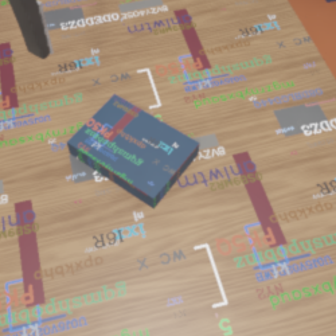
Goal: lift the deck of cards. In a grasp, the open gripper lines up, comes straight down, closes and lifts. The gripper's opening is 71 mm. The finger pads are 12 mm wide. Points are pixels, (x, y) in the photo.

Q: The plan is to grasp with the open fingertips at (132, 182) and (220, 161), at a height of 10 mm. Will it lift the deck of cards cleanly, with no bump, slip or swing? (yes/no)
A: no
